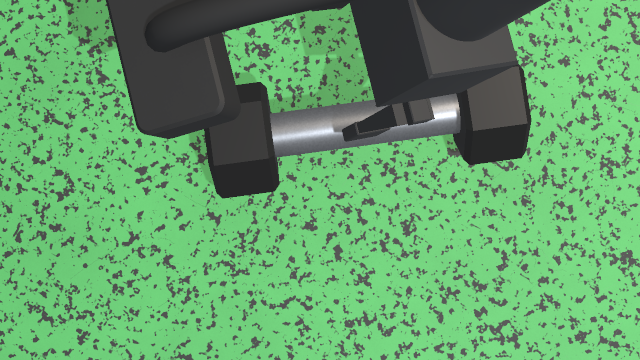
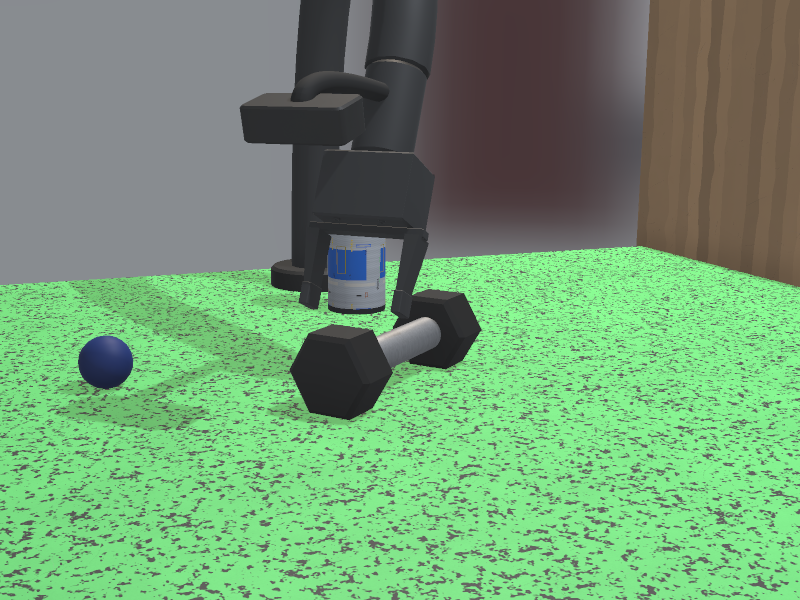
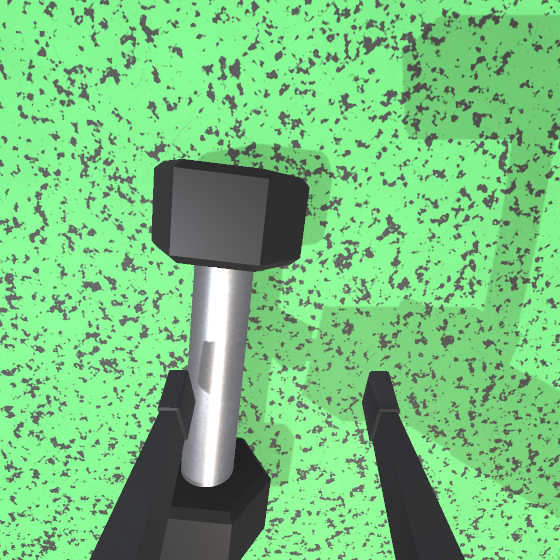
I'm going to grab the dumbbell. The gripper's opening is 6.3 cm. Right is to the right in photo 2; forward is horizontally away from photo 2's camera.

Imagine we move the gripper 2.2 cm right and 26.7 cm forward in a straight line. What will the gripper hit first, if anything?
The dumbbell
